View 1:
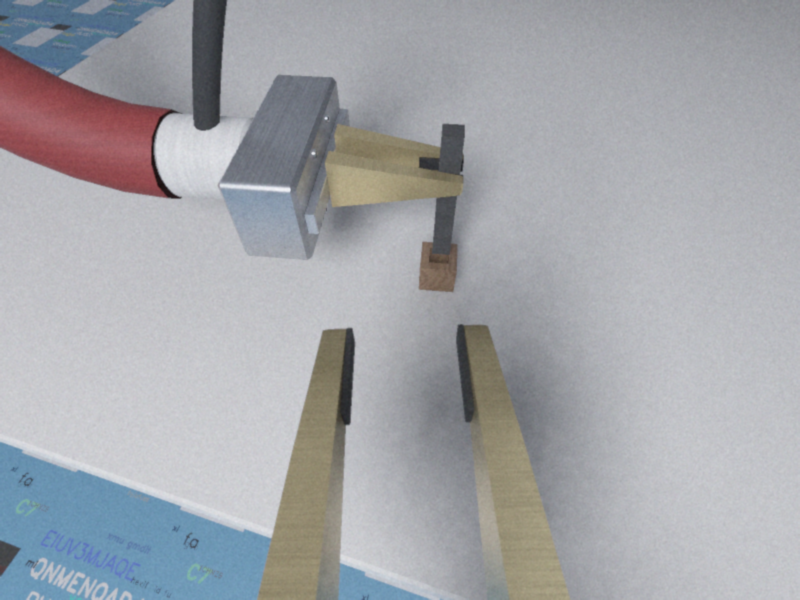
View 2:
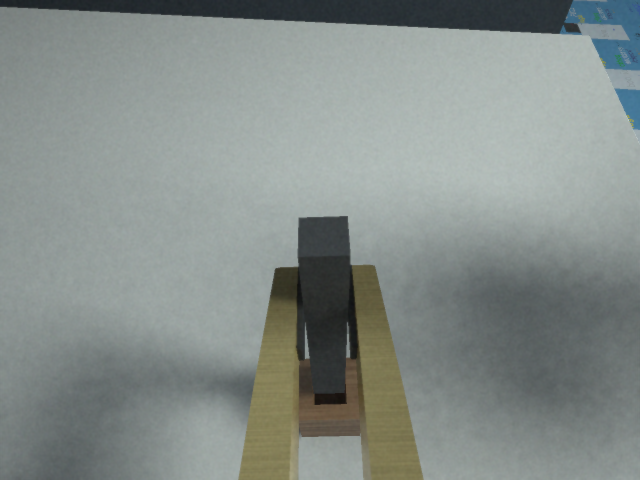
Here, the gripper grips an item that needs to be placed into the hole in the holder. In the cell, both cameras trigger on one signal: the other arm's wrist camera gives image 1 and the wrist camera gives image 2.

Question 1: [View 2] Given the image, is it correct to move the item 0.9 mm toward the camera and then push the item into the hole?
Yes. It's already straight, so go ahead.
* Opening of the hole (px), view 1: (439, 255)
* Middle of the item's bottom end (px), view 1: (441, 247)
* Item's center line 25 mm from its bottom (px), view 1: (443, 221)
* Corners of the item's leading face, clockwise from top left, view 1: (432, 240), (450, 242), (449, 255), (431, 253)
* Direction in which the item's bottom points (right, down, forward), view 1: [0.00, 0.60, 0.80]
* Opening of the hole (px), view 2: (329, 387)
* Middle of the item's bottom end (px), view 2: (328, 378)
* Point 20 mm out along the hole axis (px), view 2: (328, 368)
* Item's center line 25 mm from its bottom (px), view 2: (327, 352)
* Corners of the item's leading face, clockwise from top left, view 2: (313, 364), (343, 363), (344, 393), (313, 393)
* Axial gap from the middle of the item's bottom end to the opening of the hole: 8.2 mm
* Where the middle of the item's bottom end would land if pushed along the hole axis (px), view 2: (329, 385)
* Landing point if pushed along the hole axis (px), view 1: (440, 255)
